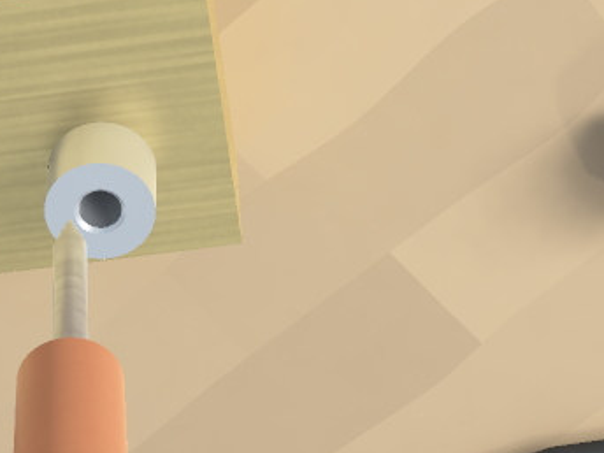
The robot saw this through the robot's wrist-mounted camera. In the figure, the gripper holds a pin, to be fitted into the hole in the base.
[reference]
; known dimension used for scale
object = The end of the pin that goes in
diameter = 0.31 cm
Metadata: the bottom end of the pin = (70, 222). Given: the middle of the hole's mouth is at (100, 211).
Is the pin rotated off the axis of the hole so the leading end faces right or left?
Left
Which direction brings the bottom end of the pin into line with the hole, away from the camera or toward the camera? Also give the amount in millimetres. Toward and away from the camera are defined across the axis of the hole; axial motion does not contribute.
9.2 mm away
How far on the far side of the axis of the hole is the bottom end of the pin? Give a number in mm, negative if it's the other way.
-9.2
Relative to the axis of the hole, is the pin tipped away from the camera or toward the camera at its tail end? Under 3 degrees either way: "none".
none
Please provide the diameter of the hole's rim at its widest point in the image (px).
43
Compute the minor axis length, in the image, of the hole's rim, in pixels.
37
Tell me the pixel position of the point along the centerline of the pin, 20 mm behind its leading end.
(70, 337)
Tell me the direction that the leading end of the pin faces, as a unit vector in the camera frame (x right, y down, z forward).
[-0.06, -0.49, 0.87]
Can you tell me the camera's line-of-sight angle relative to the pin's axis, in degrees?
30
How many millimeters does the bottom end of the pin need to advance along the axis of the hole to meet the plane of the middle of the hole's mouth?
17.7 mm
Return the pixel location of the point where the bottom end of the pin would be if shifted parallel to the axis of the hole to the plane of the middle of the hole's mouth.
(77, 133)
